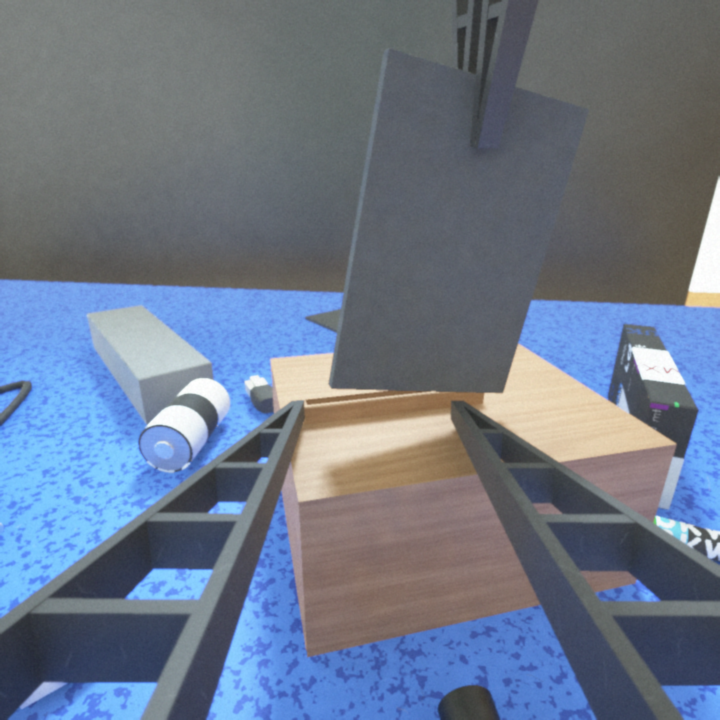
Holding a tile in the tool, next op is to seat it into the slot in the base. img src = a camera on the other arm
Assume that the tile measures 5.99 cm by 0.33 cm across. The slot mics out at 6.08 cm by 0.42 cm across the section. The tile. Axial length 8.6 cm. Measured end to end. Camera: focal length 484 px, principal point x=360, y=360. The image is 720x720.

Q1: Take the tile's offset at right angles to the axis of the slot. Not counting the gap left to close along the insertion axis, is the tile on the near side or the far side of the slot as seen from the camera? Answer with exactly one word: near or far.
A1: near
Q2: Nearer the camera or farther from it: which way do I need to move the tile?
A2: Farther from it.
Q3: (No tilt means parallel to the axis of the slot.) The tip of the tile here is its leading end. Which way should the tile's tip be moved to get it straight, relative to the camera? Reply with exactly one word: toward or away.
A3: away
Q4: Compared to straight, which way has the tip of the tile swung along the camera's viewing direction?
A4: Toward the camera
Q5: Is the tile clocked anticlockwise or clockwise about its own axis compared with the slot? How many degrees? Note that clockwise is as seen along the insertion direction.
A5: 5 degrees anticlockwise
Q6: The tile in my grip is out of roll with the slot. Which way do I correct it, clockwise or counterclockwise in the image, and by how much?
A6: Clockwise, by 5°.
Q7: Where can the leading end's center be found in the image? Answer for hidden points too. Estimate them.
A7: x=420, y=389
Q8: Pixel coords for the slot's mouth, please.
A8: x=394, y=392
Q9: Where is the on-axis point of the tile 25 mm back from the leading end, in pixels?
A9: x=439, y=312
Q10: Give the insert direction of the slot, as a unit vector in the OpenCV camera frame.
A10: [0.00, 0.93, 0.38]
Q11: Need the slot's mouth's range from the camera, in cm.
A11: 16.6 cm
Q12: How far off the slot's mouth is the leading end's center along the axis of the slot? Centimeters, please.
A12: 0.70 cm
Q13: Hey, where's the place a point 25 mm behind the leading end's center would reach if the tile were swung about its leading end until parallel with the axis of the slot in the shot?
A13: x=425, y=312
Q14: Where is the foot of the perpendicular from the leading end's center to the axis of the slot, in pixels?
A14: x=395, y=373
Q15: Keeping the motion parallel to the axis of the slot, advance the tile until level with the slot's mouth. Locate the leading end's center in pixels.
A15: x=419, y=409
